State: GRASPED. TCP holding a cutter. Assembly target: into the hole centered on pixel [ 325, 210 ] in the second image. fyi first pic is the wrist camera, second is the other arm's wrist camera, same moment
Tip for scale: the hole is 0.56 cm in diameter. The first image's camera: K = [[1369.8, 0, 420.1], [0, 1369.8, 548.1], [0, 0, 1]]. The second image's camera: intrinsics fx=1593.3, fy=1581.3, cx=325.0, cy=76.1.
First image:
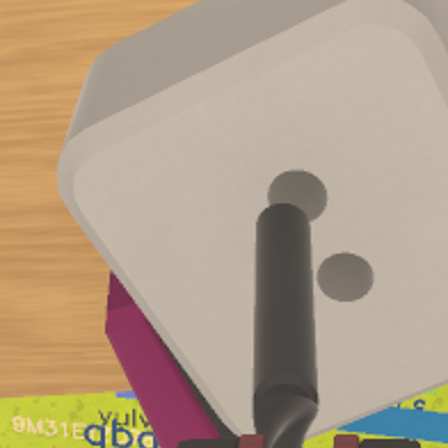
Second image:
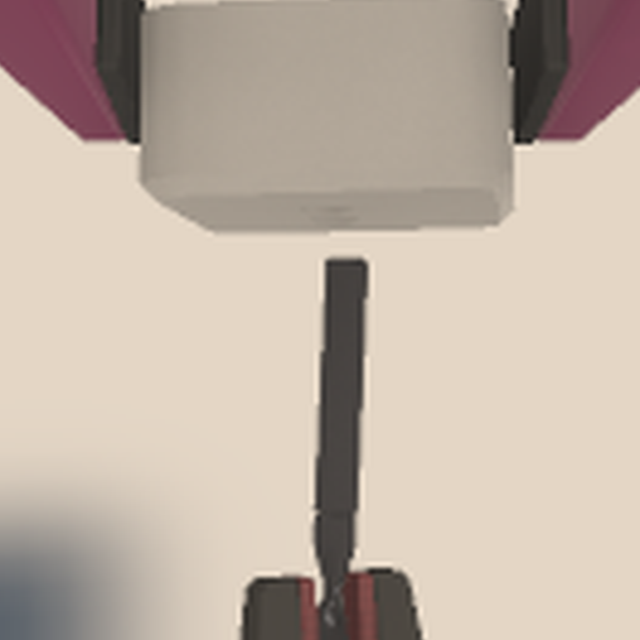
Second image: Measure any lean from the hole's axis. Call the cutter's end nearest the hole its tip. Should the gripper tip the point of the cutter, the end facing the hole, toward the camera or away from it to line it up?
Away from it
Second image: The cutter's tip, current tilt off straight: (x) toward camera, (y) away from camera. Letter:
x
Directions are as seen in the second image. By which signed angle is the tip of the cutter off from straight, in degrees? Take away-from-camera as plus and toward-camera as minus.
-2°
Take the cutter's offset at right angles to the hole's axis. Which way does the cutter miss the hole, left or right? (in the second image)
right
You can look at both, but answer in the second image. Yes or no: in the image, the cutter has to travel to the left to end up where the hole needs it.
Yes
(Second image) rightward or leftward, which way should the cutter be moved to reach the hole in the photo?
leftward
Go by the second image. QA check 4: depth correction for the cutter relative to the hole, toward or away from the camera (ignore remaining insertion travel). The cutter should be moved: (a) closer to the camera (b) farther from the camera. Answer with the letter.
a
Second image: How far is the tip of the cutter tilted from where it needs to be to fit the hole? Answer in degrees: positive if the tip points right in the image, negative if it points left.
+3°
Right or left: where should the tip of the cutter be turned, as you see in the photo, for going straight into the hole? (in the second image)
left
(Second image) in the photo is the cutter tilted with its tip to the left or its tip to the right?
right
